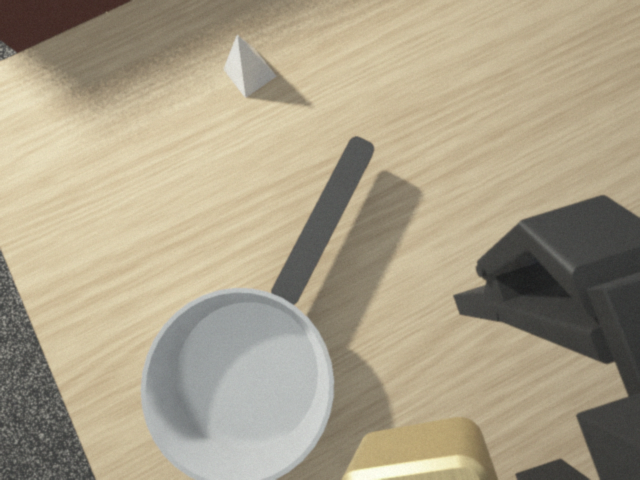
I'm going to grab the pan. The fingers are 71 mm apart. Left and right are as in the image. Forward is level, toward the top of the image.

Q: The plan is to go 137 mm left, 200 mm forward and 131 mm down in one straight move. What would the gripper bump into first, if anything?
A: The pyramid
